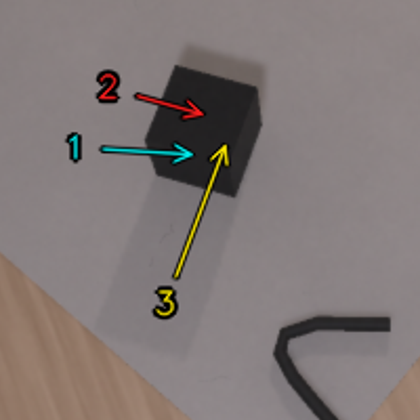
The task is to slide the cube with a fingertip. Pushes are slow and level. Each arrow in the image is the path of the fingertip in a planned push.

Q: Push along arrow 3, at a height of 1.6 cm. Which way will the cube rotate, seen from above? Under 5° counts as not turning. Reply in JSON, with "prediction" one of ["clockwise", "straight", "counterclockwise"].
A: {"prediction": "counterclockwise"}
